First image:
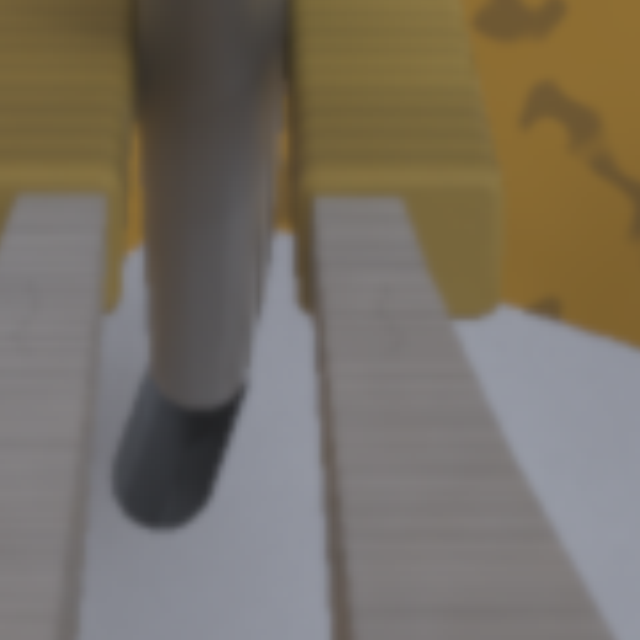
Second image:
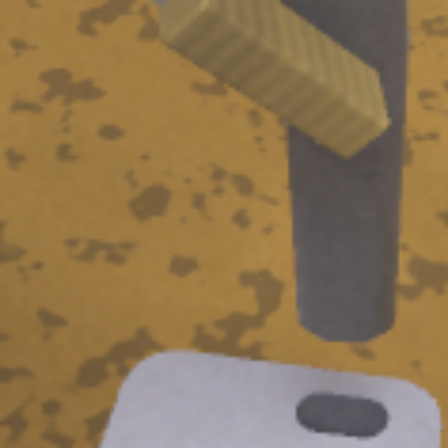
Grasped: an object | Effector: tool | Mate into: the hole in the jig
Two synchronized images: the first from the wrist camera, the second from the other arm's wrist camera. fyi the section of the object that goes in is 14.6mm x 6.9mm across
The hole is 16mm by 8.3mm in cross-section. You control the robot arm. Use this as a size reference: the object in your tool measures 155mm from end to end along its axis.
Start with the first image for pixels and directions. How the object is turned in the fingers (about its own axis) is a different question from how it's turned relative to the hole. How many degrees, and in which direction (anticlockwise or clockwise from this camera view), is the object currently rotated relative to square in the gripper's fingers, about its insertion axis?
12°, clockwise

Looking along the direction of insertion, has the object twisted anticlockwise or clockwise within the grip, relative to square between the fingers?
clockwise

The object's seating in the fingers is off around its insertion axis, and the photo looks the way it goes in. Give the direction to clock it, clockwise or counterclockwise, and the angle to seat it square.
counterclockwise, 12°

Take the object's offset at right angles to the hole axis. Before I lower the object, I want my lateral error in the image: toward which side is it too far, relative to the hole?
The right.

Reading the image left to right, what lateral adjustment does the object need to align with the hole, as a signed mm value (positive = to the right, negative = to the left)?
-4.1 mm

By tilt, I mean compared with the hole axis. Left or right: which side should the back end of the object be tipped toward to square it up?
Left

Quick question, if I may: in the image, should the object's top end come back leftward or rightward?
It should come back 4° leftward.

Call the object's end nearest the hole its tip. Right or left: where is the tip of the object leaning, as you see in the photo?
left

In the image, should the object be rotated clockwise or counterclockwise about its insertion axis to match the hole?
clockwise

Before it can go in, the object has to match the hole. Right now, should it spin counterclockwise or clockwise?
clockwise
